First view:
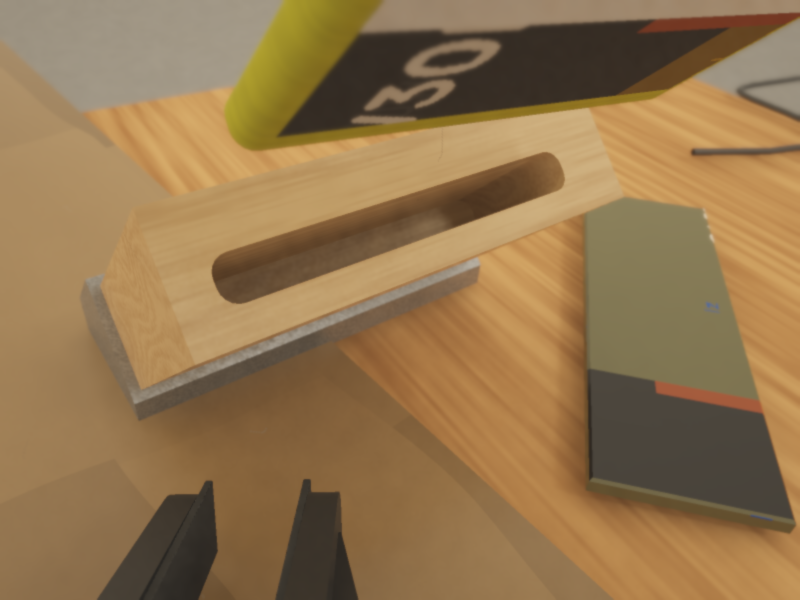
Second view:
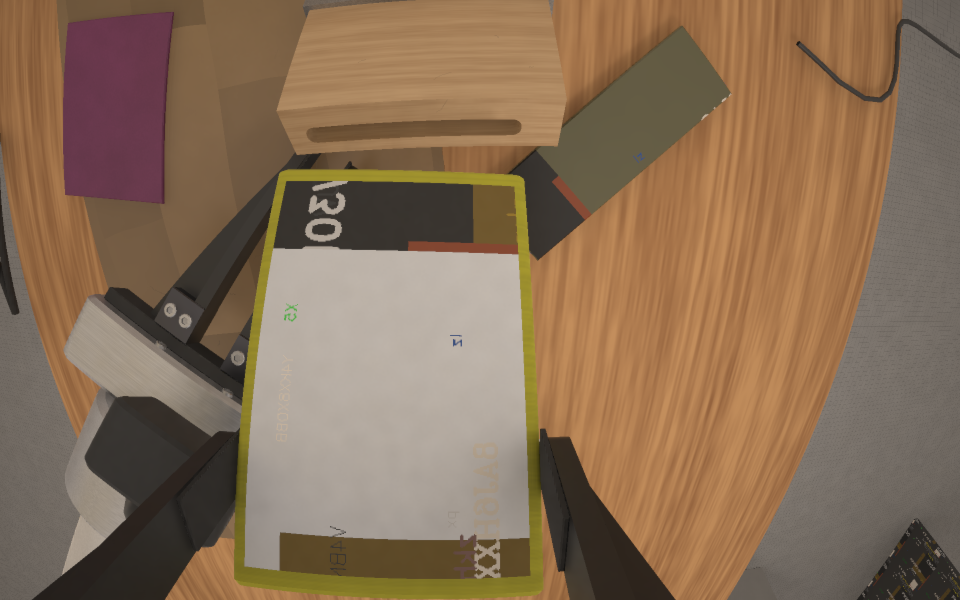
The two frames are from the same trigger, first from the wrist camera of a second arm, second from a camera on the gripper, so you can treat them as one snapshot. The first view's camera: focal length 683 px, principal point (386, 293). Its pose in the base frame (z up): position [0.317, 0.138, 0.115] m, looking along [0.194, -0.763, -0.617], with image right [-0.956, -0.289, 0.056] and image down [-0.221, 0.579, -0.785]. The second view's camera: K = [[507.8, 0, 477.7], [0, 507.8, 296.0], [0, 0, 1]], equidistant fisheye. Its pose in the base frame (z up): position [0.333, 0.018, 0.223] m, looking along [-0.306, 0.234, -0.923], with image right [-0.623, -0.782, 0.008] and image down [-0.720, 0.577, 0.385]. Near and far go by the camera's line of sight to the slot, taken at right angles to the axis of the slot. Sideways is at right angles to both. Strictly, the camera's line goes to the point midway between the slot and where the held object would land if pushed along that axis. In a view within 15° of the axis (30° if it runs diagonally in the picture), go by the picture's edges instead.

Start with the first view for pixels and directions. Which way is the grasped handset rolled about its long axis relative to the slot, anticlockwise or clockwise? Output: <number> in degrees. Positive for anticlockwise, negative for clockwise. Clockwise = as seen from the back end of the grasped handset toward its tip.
-6
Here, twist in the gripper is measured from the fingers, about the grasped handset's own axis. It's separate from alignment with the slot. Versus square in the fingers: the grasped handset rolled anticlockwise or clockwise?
clockwise
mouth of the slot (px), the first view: (414, 217)
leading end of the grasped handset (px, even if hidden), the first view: (476, 100)
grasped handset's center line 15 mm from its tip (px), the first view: (548, 44)
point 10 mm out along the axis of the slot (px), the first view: (445, 199)
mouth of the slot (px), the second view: (411, 129)
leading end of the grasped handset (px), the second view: (400, 174)
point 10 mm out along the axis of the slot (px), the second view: (409, 152)
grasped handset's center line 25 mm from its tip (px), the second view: (394, 251)
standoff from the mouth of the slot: 25.9 mm
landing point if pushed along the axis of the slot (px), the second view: (406, 110)
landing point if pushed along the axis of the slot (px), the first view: (390, 166)
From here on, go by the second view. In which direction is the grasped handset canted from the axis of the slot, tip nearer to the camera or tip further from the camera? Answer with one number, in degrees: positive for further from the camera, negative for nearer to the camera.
0
